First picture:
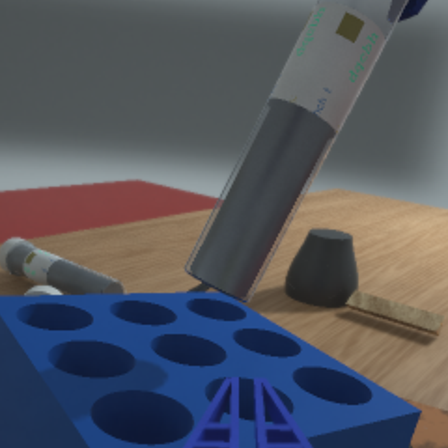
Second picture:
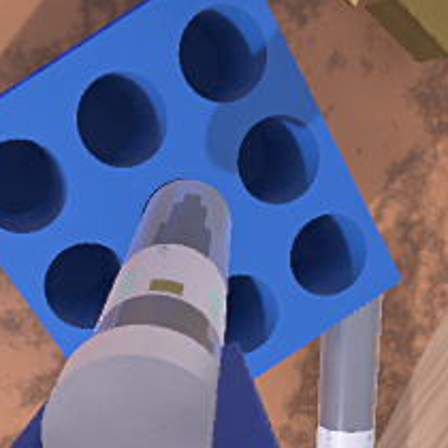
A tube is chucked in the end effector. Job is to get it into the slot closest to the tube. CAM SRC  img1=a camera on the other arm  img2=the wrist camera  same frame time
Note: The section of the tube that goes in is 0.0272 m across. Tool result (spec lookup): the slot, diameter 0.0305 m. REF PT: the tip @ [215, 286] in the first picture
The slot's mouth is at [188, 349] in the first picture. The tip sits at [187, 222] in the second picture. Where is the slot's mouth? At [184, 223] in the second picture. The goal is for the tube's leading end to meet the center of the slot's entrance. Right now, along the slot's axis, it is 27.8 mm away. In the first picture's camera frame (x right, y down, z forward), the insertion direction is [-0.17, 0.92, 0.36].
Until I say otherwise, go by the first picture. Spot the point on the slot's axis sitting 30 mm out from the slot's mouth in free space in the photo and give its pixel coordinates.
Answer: [201, 275]

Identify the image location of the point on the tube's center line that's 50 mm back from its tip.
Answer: [280, 160]

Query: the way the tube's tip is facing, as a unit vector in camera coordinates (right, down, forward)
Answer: [-0.45, 0.88, 0.16]

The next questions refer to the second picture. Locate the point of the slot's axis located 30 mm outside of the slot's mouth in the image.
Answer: [206, 234]

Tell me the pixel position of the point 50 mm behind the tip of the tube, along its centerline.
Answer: [175, 276]

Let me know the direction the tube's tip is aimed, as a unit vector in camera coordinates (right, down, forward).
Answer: [0.07, -0.46, 0.88]

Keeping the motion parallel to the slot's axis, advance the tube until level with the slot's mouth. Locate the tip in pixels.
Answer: [168, 212]

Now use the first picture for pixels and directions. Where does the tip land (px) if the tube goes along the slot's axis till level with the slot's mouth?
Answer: [202, 355]

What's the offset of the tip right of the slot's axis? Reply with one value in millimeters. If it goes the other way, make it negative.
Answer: +6

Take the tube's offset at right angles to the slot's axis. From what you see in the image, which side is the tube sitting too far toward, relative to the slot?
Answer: The right

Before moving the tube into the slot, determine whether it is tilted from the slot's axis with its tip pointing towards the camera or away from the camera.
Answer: towards

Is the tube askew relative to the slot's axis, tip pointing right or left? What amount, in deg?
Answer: left, 17°

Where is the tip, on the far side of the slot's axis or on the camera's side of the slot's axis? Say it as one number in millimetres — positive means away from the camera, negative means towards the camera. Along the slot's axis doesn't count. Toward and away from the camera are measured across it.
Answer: -3
